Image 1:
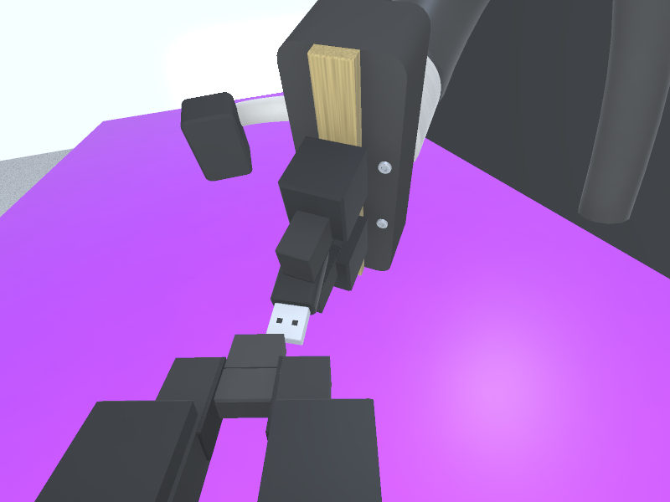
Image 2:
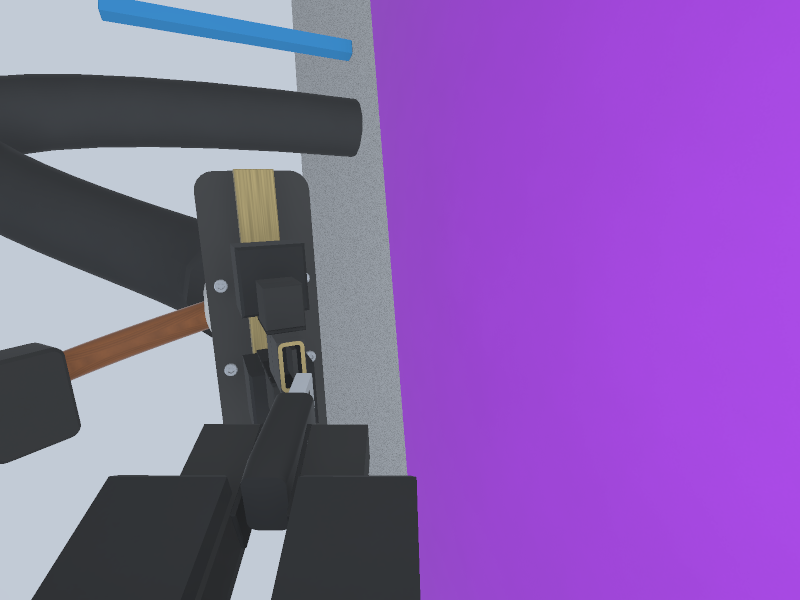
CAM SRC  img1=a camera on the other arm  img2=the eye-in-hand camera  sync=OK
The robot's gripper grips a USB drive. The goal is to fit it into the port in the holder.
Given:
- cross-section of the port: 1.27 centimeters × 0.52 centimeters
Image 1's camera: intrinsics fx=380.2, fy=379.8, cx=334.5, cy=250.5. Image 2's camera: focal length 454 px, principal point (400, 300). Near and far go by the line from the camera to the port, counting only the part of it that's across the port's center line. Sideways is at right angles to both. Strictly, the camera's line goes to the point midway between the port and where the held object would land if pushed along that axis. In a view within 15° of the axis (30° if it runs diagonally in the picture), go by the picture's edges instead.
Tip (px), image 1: (284, 340)
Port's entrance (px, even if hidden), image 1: (261, 343)
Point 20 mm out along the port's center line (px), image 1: (271, 302)
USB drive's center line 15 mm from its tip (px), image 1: (295, 299)
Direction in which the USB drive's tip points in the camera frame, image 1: [-0.18, 0.83, -0.53]
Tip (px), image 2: (305, 390)
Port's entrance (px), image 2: (292, 366)
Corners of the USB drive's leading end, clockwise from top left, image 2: (296, 372), (312, 372), (315, 408), (299, 408)
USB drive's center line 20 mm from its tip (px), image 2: (289, 436)
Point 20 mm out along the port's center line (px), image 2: (307, 390)
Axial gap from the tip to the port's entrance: 3.4 mm
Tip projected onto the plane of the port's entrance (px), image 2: (303, 386)
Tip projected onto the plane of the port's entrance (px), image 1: (282, 348)
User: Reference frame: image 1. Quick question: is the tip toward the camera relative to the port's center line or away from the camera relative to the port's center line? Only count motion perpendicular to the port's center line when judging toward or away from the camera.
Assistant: Away
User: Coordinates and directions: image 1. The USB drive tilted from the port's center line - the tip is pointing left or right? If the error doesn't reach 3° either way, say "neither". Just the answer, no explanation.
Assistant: Left
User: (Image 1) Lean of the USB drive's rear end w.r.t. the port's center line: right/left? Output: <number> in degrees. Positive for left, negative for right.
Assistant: -4
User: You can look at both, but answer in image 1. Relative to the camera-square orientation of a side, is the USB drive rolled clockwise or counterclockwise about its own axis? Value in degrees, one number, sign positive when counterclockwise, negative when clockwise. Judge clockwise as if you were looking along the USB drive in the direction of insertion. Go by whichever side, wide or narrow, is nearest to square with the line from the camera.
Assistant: -16
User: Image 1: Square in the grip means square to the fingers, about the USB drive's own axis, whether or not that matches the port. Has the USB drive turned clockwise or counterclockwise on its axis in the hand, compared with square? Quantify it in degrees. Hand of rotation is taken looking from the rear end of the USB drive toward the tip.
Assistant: 0°
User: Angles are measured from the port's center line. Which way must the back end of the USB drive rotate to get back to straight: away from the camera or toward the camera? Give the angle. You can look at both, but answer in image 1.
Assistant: Away from the camera, 26°
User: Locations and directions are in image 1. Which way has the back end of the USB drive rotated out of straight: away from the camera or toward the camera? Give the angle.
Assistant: Toward the camera, 26°
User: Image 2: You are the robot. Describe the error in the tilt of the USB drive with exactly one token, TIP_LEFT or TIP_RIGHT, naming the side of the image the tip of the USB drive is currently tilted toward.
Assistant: TIP_RIGHT
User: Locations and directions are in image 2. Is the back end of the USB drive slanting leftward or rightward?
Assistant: It slants leftward.
